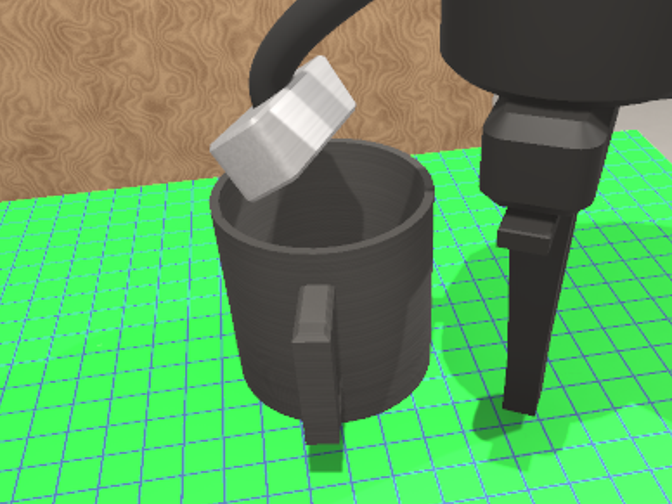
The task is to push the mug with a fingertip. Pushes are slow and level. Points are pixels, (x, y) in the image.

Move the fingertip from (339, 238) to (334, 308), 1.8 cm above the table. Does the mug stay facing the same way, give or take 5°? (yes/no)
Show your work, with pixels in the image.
In the image, it goes mostly down.
The center of mass is at (329, 299). Projected to the push's height, it's at (332, 329).
The push's line passes through the center of mass.
Pushing down, through the center of mass, slides it with almost no turn.
Answer: yes
